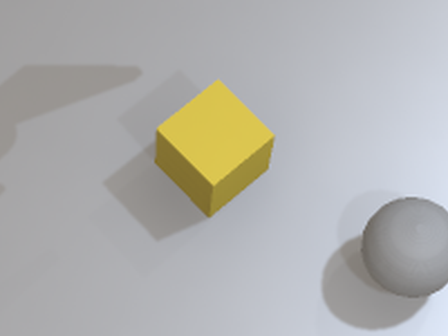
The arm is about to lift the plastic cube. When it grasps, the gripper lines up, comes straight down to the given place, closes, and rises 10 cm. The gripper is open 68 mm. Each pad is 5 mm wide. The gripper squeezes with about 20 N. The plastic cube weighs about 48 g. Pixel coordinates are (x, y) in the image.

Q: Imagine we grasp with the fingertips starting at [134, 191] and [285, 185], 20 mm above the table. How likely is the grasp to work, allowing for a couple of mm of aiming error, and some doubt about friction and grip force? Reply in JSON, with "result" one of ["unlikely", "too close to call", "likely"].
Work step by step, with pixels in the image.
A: Way in: clear.
The fingers overlap it by 18 mm from their tips.
They meet a corner or a slope.
That's too steep for friction to hold.
Answer: {"result": "unlikely"}
